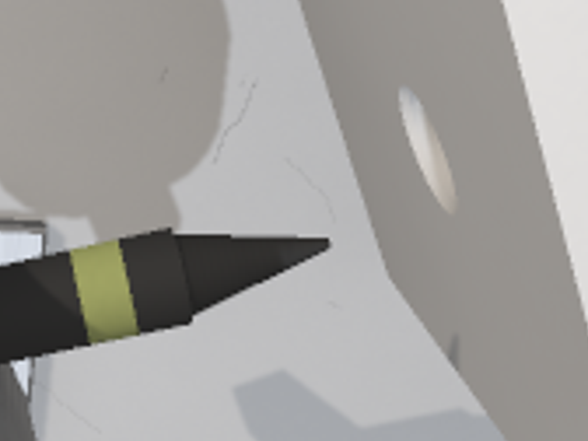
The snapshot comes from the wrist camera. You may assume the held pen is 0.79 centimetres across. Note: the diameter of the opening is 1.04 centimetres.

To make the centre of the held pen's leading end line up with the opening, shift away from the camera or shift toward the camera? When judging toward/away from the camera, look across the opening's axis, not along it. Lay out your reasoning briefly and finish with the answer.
Leading end at [329, 243], opening at [427, 150]
Gap along the axis ≈ 10.9 mm
Pushed straight in, it lands at [464, 192]
Its miss has a component of 18.8 px toward the camera
Scale that way ≈ 2.5 px/mm
Offset = 18.8 / 2.5 = 7.5 mm
=> Away
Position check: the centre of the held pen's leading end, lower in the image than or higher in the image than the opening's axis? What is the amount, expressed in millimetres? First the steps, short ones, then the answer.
Leading end at [329, 243], opening at [427, 150]
Gap along the axis ≈ 10.9 mm
Pushed straight in, it lands at [464, 192]
Its miss has a component of 52.4 px down in the image
Scale that way ≈ 12.44 px/mm
Offset = 52.4 / 12.44 = 4.2 mm
=> Lower, 4.2 mm
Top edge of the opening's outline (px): [404, 93]
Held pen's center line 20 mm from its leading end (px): [81, 297]
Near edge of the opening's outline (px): [438, 144]
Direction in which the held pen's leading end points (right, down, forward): [0.97, -0.21, -0.11]
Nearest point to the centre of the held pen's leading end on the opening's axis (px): [302, 198]
